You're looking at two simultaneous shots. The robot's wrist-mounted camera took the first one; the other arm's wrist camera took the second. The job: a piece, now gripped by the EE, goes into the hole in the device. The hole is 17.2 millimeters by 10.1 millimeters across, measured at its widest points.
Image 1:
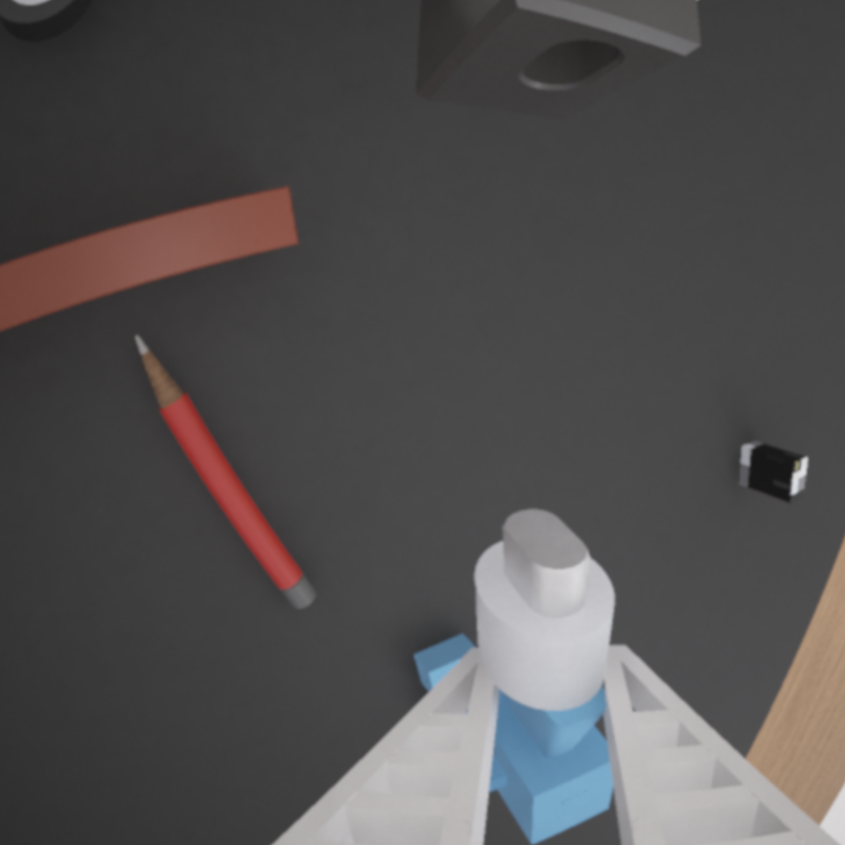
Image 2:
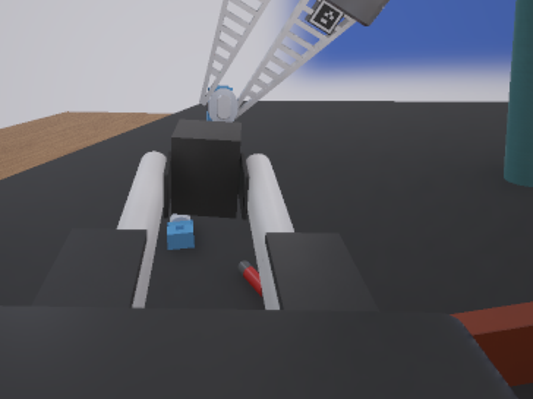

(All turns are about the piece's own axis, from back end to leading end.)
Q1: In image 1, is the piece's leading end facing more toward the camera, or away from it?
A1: Toward

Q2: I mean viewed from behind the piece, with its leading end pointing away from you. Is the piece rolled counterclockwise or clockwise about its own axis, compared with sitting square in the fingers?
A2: Clockwise

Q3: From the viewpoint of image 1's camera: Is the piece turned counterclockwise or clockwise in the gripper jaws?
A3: Counterclockwise

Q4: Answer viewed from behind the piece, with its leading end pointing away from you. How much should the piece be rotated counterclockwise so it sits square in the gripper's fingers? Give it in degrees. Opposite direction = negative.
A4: 28.8
